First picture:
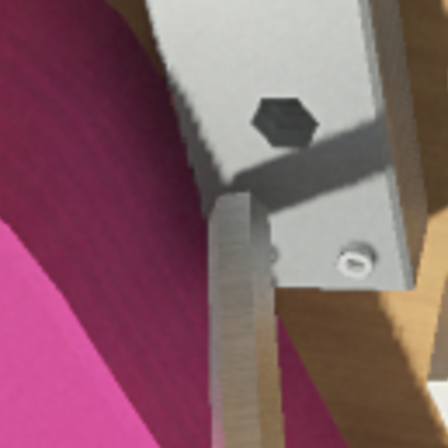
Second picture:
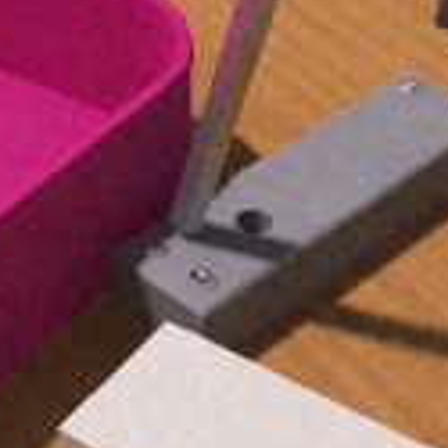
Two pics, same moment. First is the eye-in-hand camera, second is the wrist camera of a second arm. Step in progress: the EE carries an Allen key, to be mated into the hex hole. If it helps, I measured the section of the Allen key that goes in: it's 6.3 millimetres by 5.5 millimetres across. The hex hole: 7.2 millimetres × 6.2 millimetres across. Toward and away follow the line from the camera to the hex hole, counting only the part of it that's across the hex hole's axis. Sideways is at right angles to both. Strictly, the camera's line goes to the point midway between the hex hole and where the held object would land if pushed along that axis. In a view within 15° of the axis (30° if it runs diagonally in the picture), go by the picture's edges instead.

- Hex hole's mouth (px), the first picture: (284, 123)
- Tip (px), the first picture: (239, 211)
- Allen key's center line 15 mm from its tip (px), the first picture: (242, 316)
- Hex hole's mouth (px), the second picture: (254, 221)
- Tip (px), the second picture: (186, 221)
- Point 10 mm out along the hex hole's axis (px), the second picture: (256, 173)
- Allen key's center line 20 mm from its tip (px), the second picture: (212, 140)
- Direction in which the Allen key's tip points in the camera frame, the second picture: [-0.13, 0.68, 0.72]
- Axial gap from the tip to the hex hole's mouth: 0.002 m
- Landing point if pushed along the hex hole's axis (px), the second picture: (186, 229)
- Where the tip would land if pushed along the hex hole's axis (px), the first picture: (243, 199)
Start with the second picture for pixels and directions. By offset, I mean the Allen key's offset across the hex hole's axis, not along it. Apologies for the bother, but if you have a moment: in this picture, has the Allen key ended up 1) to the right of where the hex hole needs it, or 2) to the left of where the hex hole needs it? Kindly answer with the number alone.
2
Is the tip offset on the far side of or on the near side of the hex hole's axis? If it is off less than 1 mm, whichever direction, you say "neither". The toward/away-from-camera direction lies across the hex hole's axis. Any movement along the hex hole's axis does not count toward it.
Near side
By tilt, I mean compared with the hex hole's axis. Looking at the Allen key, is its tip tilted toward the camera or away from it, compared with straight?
away
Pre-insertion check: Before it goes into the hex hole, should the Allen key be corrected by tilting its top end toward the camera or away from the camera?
Its top end should be tilted 11° away from the camera.
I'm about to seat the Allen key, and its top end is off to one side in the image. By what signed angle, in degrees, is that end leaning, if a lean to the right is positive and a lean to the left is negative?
11°
